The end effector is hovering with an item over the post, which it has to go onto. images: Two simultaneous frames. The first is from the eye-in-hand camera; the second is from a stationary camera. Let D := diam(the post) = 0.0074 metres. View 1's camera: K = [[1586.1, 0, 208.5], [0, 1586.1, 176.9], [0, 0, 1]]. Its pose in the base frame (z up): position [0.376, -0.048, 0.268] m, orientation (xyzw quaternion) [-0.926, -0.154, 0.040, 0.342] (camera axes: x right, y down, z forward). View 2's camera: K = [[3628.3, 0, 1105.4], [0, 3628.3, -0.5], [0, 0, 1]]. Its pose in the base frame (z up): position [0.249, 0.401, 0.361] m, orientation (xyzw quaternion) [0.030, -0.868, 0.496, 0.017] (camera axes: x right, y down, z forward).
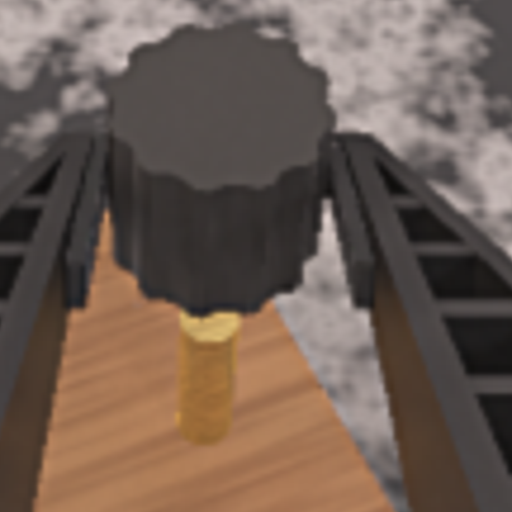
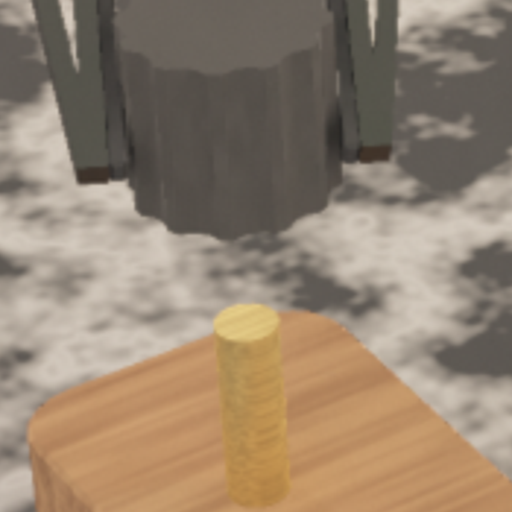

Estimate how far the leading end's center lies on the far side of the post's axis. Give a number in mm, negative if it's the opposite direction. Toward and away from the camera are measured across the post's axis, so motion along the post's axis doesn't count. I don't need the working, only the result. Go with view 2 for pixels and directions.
2
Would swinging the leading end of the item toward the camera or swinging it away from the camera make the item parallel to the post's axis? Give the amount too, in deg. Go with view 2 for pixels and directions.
0°
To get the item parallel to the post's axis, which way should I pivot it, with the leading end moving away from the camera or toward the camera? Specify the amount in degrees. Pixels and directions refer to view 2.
0°
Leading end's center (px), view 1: (214, 233)
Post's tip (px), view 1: (209, 316)
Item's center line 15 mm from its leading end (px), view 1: (218, 145)
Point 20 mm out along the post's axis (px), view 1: (215, 214)
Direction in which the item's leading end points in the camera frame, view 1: [-0.03, 0.65, 0.76]
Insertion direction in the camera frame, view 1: [-0.03, 0.65, 0.76]
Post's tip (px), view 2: (246, 322)
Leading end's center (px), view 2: (236, 181)
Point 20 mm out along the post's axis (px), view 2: (235, 178)
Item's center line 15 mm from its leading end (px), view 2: (227, 69)
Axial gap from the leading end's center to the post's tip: 19 mm
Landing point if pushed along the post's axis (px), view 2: (246, 314)
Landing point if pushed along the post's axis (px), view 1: (208, 327)
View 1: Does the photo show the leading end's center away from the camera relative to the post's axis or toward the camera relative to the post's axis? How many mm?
2 mm toward
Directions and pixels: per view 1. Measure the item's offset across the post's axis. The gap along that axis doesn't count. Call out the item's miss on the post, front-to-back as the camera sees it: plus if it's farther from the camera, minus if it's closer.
-2 mm
